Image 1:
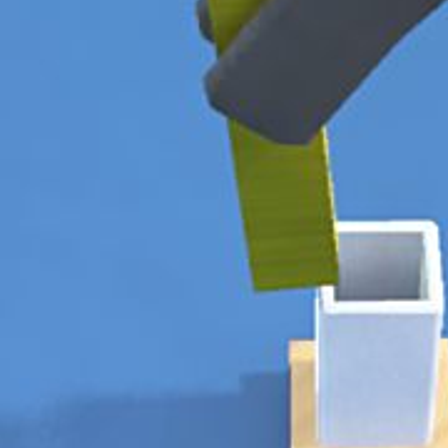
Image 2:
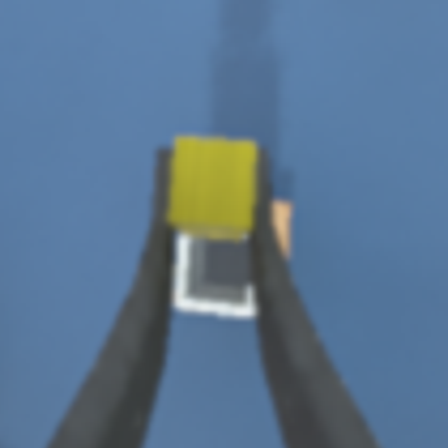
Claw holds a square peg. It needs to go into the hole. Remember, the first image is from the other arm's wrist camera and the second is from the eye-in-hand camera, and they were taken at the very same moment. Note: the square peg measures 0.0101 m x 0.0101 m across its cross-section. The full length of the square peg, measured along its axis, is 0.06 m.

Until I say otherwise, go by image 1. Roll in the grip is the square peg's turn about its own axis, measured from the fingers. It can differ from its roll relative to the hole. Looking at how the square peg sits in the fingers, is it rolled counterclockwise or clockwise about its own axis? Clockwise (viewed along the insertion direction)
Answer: Clockwise

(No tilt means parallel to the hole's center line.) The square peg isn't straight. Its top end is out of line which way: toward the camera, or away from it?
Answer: away

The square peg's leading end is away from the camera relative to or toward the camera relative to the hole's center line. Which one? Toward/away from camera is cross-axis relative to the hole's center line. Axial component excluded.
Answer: Toward

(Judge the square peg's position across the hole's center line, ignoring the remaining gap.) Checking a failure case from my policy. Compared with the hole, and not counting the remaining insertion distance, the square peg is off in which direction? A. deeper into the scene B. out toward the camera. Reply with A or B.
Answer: B

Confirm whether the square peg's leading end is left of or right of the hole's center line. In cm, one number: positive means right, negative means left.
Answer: -1.0
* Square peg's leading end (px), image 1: [295, 260]
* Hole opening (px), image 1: [379, 264]
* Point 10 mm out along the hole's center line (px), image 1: [382, 206]
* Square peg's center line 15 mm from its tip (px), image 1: [282, 160]
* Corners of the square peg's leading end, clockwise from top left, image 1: [252, 236], [336, 229], [340, 285], [253, 292]
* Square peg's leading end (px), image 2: [212, 207]
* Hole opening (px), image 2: [218, 267]
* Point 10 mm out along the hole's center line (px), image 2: [210, 273]
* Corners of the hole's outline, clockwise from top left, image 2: [189, 230], [251, 236], [247, 306], [183, 298]
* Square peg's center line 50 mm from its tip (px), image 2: [212, 187]
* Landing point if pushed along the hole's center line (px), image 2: [214, 207]
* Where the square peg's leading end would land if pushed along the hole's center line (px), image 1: [295, 273]

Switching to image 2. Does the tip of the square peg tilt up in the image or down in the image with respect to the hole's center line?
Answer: Down

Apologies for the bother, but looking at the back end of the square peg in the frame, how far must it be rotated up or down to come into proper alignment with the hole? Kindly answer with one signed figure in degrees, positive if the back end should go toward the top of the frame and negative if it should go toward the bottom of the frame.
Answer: -5°

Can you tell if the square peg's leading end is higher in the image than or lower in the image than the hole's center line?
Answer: Higher
